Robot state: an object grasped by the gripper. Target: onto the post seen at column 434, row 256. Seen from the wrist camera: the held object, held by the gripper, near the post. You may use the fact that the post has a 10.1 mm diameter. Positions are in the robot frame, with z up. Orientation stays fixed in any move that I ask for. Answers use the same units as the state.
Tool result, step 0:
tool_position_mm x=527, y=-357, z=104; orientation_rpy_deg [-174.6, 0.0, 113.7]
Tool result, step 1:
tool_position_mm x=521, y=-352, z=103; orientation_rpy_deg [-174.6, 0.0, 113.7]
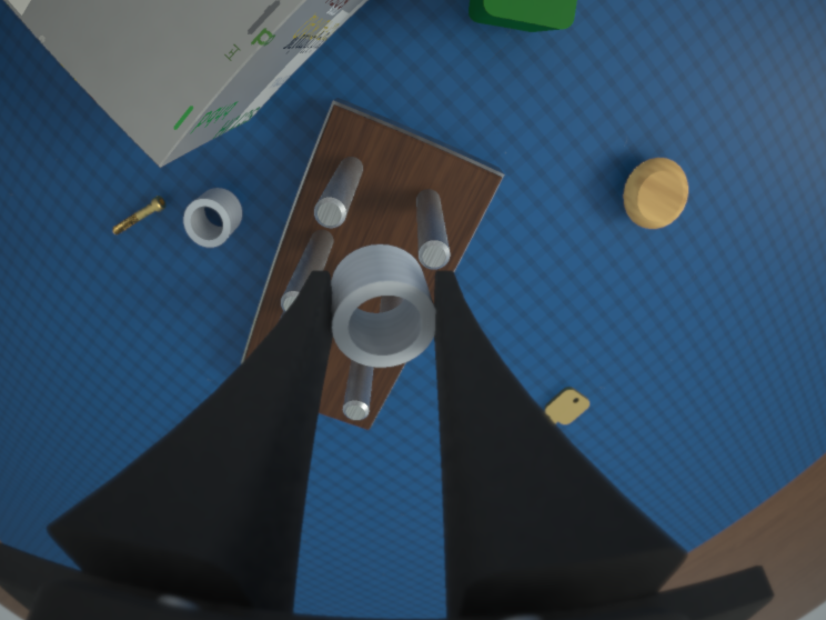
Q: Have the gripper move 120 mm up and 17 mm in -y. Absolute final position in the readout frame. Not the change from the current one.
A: x=521, y=-369, z=223
